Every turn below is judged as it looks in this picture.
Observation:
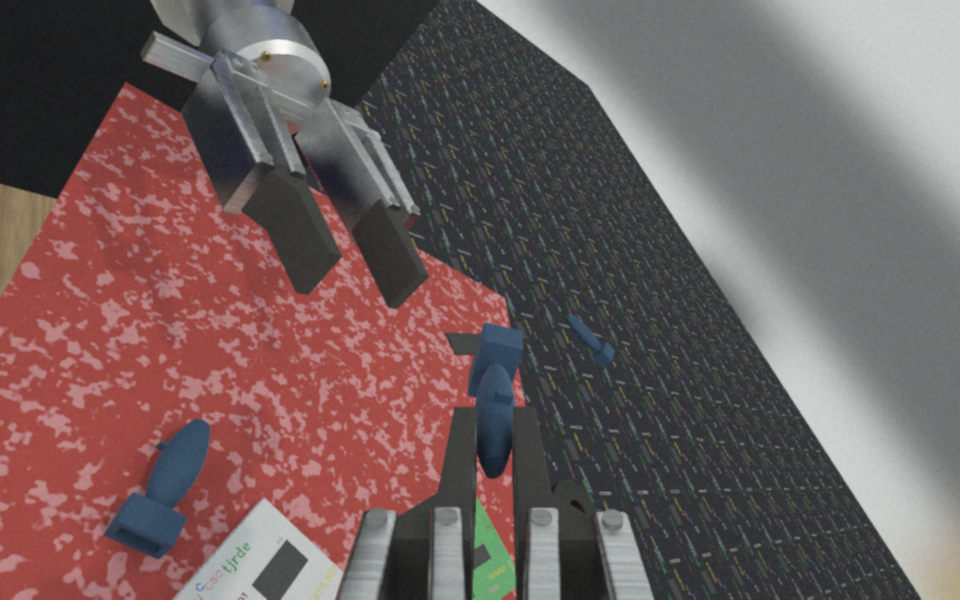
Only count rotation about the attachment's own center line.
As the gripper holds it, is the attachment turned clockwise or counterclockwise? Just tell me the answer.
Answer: clockwise
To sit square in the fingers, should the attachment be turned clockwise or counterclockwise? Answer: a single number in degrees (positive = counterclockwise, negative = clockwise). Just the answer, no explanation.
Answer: +15
